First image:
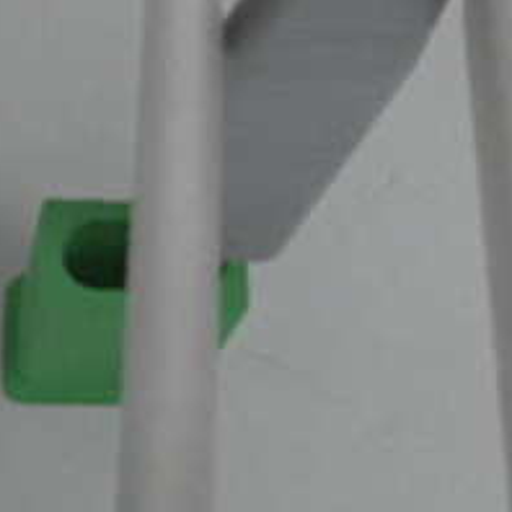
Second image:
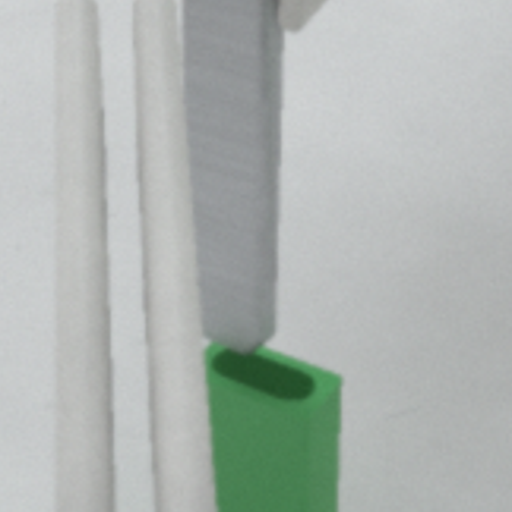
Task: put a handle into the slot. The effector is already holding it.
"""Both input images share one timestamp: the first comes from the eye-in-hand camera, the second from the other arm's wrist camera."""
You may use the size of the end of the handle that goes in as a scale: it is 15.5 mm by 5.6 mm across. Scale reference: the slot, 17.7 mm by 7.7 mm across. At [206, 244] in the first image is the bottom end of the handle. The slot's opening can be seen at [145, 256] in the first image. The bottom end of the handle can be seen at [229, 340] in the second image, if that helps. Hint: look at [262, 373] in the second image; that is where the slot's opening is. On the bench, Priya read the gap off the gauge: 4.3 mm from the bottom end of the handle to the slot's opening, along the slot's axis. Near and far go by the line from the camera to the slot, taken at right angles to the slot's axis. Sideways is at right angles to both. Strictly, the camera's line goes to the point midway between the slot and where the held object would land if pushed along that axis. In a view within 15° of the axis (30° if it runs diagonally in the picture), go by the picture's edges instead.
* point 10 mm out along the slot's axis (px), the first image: [157, 227]
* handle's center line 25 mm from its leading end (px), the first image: [246, 173]
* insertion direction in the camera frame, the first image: [-0.19, 0.40, 0.90]
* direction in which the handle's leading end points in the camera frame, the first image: [-0.19, 0.37, 0.91]
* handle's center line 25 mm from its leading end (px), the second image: [230, 207]
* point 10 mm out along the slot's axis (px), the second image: [262, 323]
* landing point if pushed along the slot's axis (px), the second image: [230, 361]
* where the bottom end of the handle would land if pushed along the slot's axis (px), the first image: [200, 256]
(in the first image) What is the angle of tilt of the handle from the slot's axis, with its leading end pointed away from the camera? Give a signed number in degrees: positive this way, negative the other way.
2
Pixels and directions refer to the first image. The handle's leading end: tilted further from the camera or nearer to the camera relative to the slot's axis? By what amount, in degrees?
2 degrees further
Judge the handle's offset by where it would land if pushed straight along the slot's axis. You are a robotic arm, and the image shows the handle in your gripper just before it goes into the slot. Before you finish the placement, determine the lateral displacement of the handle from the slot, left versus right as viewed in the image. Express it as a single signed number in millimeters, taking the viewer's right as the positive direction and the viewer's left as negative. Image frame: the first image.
+5.3 mm
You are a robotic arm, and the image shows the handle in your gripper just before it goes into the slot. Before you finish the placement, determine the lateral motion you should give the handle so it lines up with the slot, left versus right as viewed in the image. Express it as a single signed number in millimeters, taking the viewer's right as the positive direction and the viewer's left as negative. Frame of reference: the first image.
-5.3 mm
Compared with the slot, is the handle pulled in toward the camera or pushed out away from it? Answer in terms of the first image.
Pushed out
